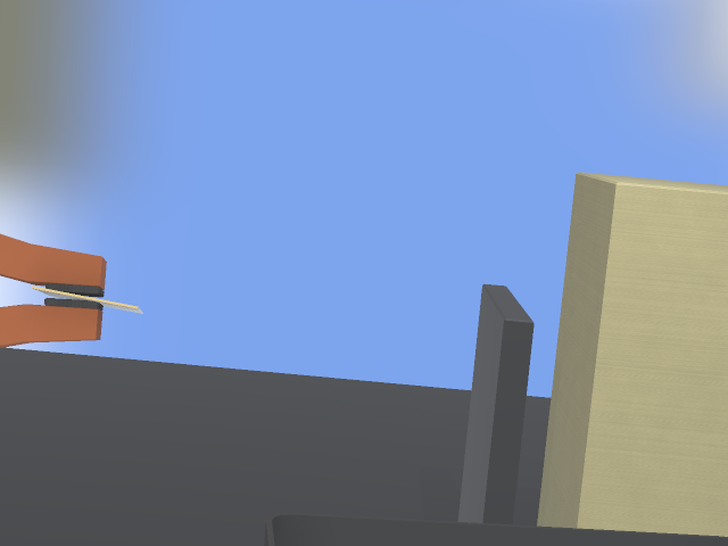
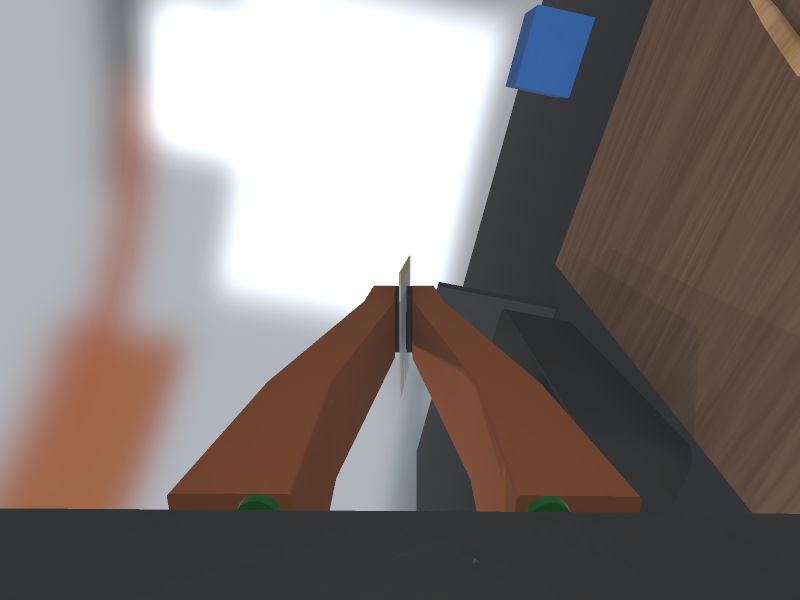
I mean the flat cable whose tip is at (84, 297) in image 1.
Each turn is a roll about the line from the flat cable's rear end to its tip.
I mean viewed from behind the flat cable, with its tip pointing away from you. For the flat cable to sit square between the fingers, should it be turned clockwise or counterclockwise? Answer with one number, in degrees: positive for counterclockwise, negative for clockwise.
-7
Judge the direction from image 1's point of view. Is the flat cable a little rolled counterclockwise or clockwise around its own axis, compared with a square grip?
clockwise
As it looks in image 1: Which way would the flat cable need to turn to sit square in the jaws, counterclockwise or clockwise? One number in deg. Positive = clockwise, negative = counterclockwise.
-7
